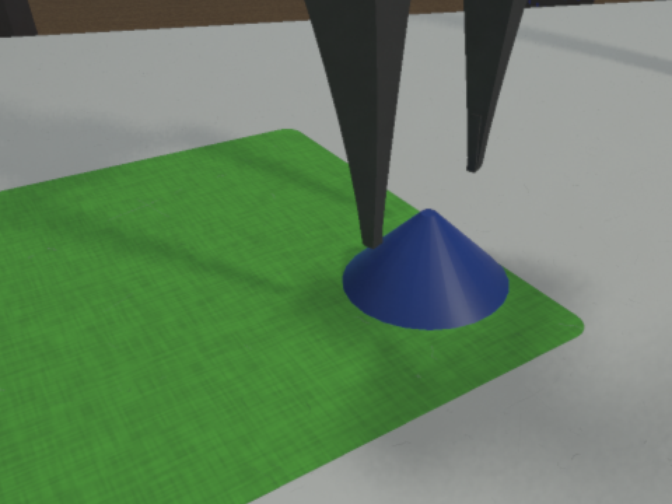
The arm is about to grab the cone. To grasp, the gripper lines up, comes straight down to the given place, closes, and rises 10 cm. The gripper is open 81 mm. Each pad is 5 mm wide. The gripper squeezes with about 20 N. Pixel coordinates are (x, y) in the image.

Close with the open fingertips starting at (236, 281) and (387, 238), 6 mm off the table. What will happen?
A finger hits the cone on the way in.
